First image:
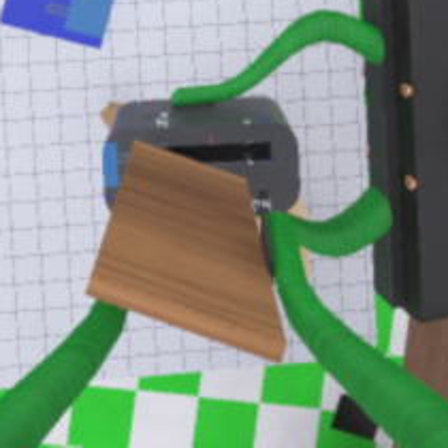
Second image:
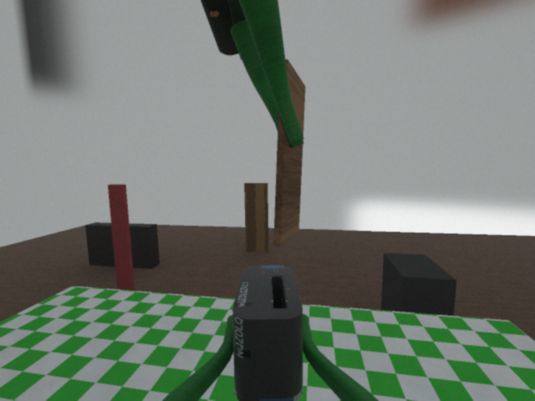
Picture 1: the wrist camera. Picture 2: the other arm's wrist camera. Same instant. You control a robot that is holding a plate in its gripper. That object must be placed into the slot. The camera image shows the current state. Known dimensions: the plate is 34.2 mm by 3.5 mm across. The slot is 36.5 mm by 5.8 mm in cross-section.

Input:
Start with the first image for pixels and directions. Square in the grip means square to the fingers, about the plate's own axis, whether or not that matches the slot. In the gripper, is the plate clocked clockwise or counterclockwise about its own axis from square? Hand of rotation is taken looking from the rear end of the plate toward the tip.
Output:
Clockwise

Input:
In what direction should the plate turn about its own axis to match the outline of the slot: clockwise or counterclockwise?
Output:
Counterclockwise

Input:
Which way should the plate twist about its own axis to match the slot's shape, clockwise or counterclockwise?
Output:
Counterclockwise

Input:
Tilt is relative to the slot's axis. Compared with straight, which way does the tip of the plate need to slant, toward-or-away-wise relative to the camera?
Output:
Toward the camera

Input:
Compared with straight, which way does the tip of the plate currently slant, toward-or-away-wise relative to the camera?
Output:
Away from the camera

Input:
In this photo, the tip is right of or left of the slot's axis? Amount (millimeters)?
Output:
Left, 8.6 mm

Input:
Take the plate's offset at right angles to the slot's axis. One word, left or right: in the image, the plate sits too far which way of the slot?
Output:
left

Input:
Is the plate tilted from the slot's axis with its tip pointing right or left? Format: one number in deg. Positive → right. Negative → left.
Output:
0

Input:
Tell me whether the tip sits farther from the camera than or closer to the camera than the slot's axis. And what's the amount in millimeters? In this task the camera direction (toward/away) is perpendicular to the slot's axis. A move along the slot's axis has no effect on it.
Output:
Closer, 5.7 mm

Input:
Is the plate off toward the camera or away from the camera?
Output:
toward the camera
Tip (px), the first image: (188, 164)
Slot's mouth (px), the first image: (215, 154)
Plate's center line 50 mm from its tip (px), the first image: (187, 235)
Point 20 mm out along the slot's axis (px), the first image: (218, 177)
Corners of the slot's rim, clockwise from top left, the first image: (159, 148), (271, 143), (271, 160), (160, 165)
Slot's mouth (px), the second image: (278, 289)
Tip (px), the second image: (287, 238)
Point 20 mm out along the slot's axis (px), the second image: (278, 250)
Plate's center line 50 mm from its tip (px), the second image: (291, 142)
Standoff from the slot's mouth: 23.9 mm
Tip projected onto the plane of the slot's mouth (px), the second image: (287, 282)
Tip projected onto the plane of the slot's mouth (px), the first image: (188, 138)

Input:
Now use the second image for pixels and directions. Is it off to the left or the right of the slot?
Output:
right

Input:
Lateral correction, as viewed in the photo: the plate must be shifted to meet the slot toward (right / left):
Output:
Left
